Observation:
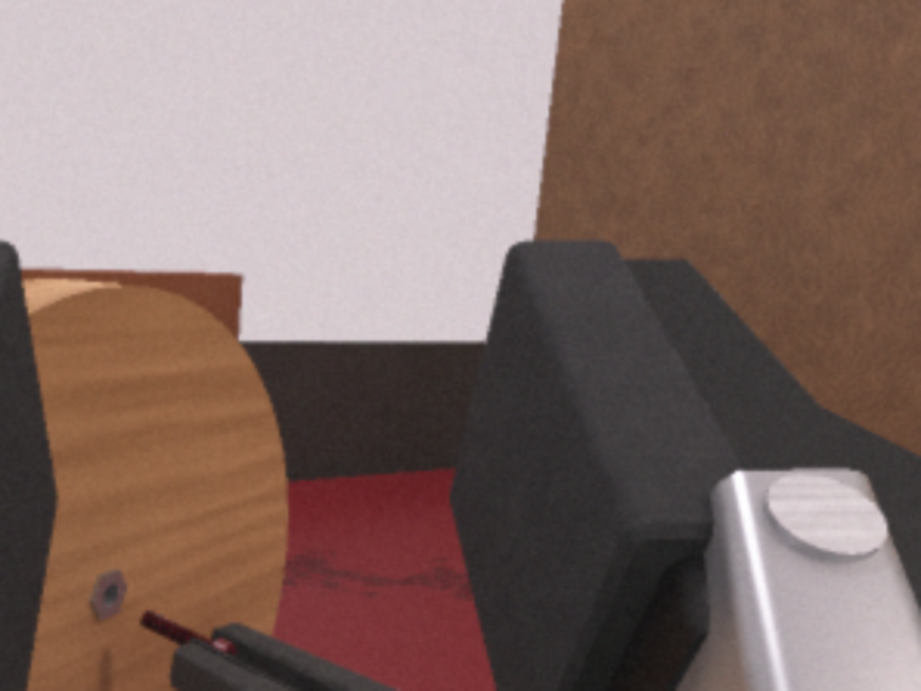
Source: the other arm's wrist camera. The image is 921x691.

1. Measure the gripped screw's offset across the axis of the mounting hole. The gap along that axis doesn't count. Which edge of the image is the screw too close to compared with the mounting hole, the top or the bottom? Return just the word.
bottom
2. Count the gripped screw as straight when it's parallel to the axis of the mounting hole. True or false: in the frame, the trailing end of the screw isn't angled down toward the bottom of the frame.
False
